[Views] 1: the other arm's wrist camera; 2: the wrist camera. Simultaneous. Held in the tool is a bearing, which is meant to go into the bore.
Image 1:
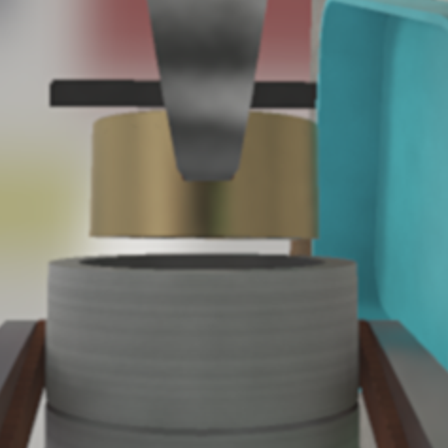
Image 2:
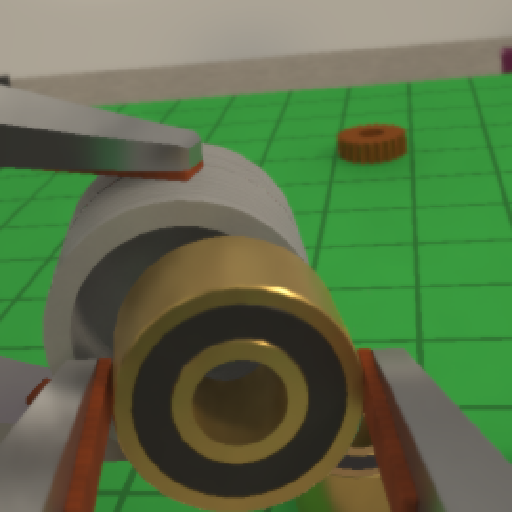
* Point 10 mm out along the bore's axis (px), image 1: (202, 195)

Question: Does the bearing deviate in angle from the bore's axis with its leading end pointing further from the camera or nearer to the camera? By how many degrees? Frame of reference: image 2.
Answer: Nearer, 0.4°
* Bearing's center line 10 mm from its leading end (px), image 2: (233, 373)
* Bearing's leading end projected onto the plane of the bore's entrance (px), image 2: (226, 332)
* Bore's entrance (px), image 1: (202, 261)
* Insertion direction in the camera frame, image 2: [-0.03, -0.24, 0.97]
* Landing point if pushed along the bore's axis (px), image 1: (204, 258)
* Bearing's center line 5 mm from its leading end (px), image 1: (204, 206)
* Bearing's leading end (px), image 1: (204, 238)
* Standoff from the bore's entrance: 3 mm
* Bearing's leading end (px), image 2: (227, 341)
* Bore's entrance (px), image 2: (183, 332)

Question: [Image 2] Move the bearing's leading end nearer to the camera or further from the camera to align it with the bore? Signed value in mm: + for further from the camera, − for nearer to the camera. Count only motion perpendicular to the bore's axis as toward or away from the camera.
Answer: 0

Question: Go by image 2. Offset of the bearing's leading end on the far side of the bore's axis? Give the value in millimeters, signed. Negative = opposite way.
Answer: 0

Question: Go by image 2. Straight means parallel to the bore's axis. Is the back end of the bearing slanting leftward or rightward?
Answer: It slants rightward.

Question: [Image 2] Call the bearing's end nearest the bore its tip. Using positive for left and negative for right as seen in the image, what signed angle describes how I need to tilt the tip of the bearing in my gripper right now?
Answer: -3.0°
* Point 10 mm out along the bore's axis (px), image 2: (184, 362)

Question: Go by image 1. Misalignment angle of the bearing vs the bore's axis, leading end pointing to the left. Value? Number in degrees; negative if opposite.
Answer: +0.4

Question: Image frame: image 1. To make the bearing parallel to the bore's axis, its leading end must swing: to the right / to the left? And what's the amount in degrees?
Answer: Right, 0.4°

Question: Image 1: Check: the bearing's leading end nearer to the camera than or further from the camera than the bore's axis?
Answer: Further

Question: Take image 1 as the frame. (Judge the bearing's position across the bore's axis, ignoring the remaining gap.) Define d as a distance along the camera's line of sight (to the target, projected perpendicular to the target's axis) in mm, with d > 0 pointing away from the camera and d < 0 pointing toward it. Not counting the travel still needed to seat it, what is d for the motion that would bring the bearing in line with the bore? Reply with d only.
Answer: -7
